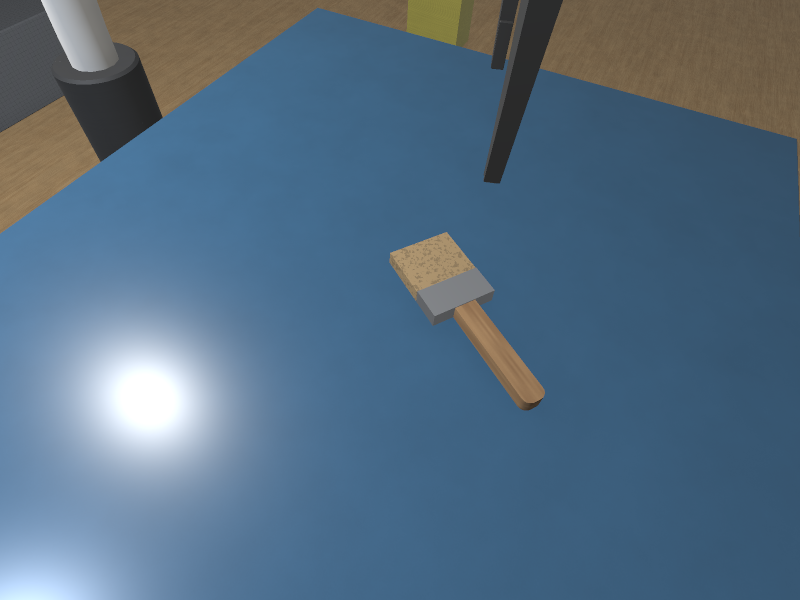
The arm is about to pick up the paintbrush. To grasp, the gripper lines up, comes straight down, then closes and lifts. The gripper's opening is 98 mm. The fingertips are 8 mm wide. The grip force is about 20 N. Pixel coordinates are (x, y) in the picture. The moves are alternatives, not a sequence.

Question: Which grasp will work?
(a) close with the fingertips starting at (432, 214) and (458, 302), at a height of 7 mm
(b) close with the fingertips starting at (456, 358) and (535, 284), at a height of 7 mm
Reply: (b)
